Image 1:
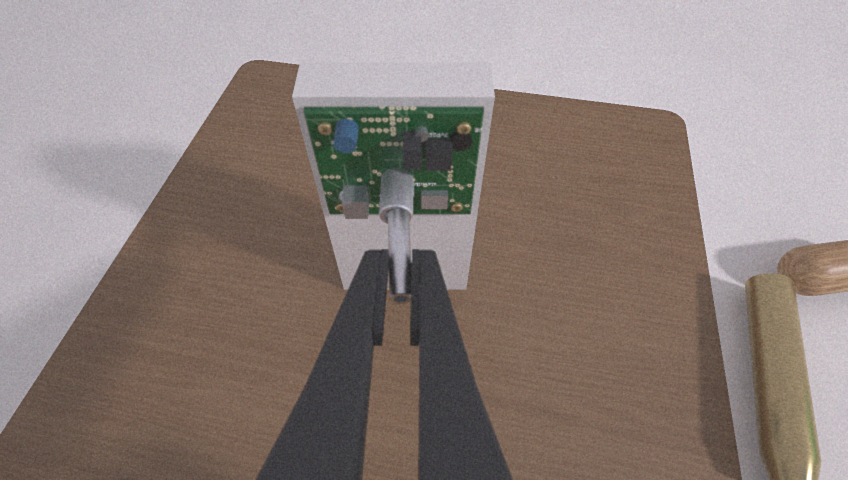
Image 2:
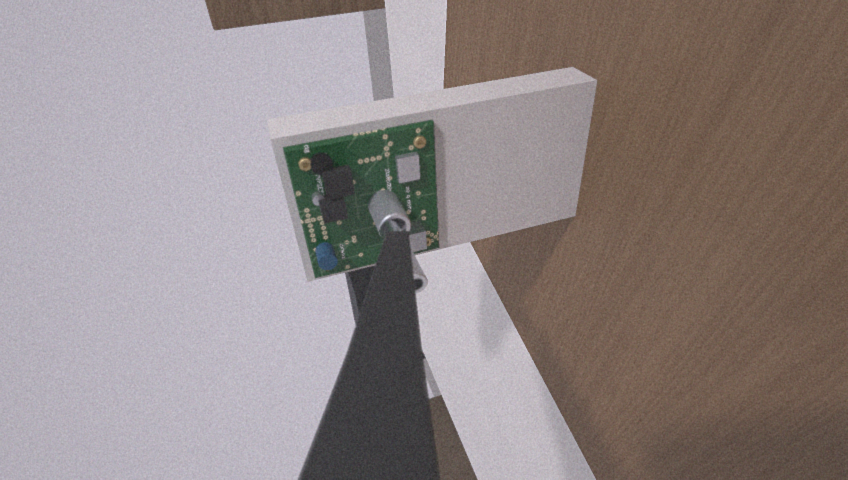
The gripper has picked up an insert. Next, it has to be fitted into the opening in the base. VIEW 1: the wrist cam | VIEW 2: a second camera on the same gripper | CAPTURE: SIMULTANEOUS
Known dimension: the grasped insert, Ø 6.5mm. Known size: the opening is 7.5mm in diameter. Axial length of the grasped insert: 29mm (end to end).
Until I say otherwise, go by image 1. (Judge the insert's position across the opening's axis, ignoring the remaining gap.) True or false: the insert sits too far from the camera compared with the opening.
False

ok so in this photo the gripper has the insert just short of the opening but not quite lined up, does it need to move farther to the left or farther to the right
farther to the left

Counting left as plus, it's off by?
-0.8 mm

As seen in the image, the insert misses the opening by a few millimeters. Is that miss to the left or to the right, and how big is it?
To the right, 0.8 mm

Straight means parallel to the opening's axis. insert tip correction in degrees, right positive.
3.1
